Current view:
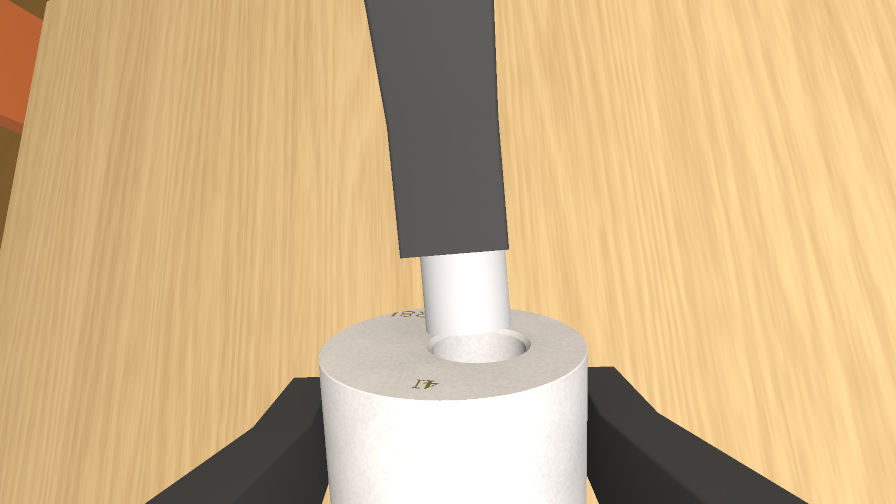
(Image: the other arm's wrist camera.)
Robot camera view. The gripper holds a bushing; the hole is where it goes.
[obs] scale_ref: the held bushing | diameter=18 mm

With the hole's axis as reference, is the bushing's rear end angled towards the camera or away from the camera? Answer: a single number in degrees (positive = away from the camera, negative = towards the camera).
9

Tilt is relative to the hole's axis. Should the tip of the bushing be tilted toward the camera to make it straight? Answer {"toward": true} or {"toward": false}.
{"toward": false}

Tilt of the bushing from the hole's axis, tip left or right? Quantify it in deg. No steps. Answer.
right, 3°

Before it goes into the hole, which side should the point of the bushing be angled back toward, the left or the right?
It should be angled back toward the left.

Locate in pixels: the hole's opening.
(478, 343)

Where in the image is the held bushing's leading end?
(468, 327)

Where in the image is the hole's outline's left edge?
(431, 344)

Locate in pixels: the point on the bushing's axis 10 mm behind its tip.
(464, 280)

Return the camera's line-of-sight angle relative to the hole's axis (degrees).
70°

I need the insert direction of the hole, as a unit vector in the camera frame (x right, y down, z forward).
[0.04, 0.98, 0.20]

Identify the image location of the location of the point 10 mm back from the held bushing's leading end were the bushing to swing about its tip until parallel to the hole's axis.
(467, 281)

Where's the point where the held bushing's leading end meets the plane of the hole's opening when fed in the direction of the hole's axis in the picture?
(469, 342)
